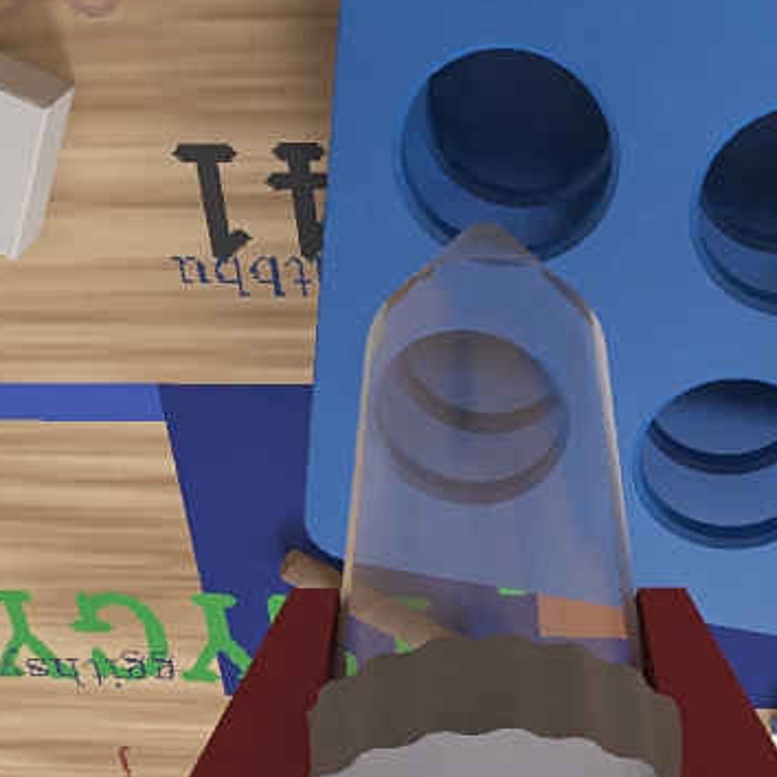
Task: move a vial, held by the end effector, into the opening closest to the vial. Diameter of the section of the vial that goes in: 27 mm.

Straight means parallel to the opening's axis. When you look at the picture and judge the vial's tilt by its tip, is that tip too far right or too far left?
The tip is too far left.

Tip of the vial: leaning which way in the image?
Left

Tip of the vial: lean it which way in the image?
Right

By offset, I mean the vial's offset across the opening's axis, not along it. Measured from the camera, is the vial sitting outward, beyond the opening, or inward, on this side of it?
Outward

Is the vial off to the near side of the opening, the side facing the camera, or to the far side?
far

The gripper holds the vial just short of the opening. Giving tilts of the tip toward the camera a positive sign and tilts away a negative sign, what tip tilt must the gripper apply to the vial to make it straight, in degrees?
-6°

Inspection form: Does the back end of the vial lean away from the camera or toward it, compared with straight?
The back end leans 6° away from the camera.
